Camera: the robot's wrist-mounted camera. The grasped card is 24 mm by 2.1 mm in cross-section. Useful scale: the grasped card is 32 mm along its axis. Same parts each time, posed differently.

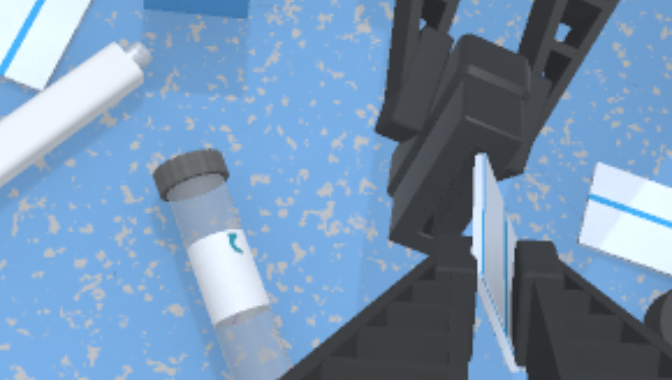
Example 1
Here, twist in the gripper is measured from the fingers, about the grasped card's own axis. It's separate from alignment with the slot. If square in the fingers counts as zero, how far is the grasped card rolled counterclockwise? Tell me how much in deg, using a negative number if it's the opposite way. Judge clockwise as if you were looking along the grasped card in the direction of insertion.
20.1

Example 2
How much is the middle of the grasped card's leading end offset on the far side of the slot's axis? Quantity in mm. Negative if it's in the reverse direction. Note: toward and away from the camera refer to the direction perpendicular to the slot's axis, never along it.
-0.2

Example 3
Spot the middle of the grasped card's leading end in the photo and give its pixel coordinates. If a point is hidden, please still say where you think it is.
[497, 201]

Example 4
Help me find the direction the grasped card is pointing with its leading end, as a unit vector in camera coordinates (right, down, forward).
[0.03, -0.63, 0.77]

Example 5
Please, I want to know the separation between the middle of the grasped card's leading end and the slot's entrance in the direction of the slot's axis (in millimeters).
2.2 mm

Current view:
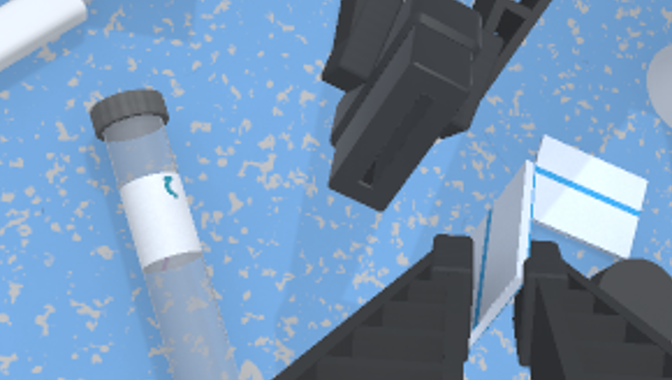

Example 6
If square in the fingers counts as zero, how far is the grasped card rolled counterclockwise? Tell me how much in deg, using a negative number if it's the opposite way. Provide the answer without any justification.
-24.8

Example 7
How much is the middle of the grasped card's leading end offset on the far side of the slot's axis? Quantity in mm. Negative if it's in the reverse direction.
9.1

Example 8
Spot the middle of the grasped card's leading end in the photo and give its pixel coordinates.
[499, 204]

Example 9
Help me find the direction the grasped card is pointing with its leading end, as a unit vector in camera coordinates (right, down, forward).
[0.10, -0.59, 0.80]

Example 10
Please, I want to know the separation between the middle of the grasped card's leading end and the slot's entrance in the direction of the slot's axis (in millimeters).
5.2 mm

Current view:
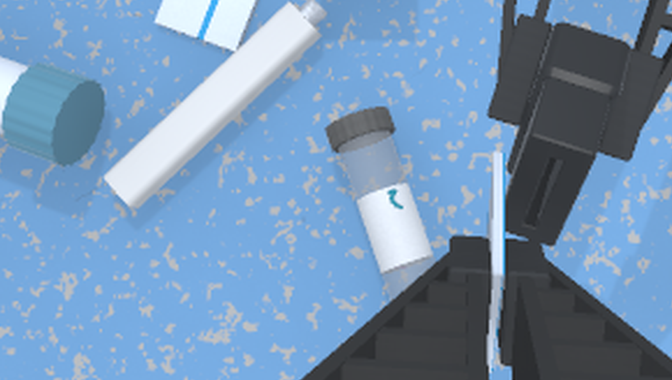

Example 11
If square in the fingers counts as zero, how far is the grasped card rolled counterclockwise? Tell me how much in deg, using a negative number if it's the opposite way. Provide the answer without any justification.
0.0

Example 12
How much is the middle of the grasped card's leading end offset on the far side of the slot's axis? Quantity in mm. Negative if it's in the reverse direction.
1.3

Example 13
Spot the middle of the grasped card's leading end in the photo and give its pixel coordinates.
[494, 201]

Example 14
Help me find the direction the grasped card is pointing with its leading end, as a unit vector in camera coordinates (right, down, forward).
[0.03, -0.62, 0.78]

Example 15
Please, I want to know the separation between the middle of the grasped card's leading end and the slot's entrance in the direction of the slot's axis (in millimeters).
3.7 mm

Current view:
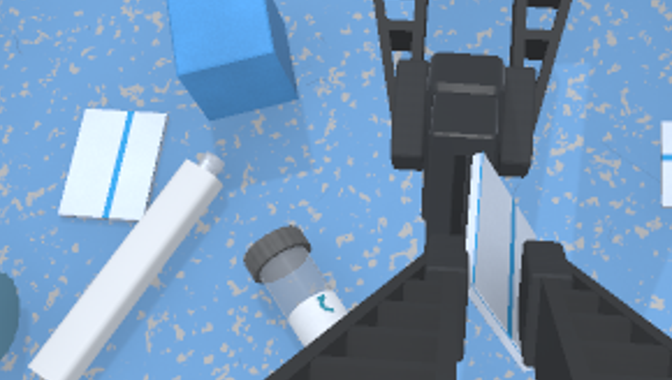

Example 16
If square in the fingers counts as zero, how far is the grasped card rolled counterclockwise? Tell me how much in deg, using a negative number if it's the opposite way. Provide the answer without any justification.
29.3

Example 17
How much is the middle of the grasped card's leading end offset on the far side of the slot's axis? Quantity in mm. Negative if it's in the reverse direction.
-8.7

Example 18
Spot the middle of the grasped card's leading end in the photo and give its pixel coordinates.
[505, 196]

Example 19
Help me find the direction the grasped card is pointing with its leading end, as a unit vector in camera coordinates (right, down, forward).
[0.06, -0.69, 0.72]

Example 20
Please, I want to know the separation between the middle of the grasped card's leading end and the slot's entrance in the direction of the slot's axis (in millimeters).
7.4 mm

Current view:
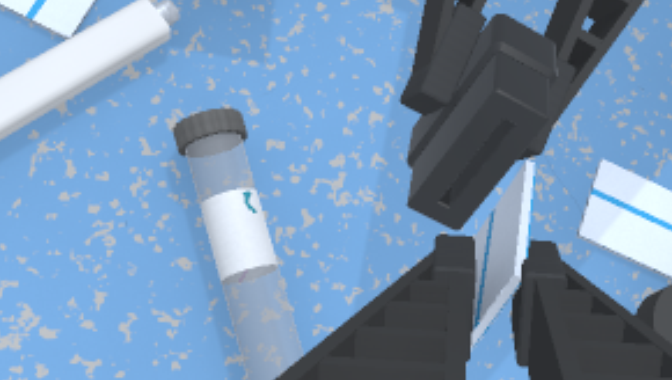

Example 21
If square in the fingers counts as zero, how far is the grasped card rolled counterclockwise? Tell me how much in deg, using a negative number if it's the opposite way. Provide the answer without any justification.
-22.9

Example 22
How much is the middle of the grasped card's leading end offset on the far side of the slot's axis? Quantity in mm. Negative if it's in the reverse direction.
1.4

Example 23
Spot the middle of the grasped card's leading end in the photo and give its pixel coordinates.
[501, 205]

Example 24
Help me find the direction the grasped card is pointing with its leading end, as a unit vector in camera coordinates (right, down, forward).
[0.11, -0.58, 0.80]

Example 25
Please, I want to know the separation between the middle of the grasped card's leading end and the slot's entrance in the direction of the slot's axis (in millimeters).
10.4 mm

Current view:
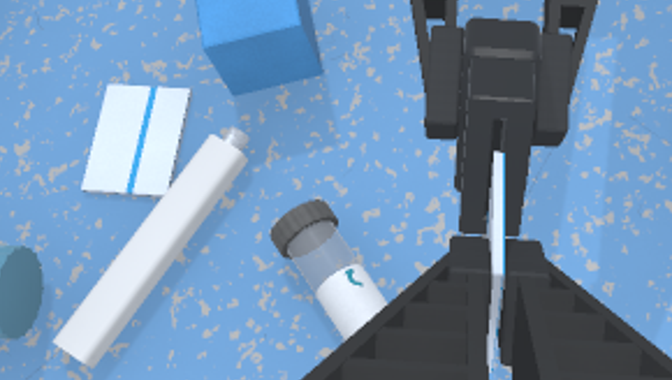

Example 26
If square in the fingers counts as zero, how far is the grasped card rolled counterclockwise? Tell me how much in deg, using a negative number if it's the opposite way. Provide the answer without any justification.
0.0

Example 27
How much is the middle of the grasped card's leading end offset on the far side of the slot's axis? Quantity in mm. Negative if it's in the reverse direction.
0.0

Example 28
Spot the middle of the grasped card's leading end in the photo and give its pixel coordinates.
[494, 201]

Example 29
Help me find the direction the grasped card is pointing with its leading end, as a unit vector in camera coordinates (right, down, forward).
[0.03, -0.62, 0.78]

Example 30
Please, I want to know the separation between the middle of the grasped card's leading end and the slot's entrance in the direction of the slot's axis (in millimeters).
9.4 mm

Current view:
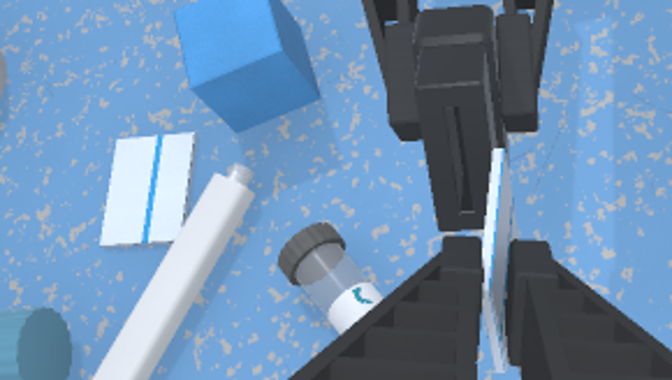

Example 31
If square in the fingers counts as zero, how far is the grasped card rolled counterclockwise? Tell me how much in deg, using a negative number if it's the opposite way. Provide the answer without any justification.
11.1

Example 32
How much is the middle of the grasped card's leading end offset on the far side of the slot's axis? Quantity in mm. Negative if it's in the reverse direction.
3.5

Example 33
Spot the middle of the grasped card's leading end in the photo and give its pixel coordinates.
[506, 192]

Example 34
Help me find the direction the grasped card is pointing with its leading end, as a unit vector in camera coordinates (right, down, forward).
[0.10, -0.73, 0.68]

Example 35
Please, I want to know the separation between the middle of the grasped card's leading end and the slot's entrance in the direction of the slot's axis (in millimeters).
4.3 mm

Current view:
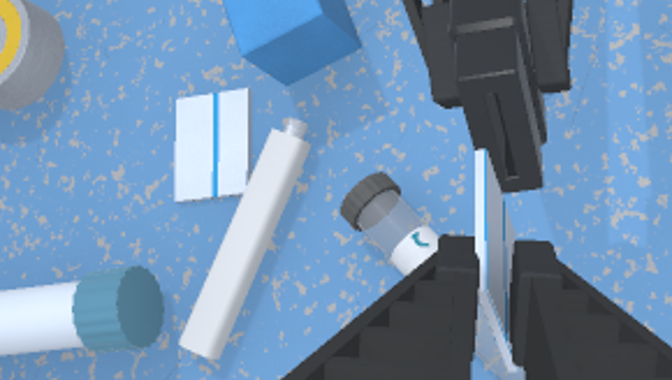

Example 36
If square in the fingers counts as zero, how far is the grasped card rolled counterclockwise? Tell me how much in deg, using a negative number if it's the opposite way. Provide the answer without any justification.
17.6

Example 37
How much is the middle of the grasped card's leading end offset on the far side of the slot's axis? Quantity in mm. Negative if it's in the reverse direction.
-6.8

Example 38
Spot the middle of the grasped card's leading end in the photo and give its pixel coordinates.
[496, 193]

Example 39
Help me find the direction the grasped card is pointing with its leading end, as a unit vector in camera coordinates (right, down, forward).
[0.01, -0.72, 0.69]

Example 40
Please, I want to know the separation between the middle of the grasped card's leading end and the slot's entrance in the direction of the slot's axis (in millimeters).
22.0 mm
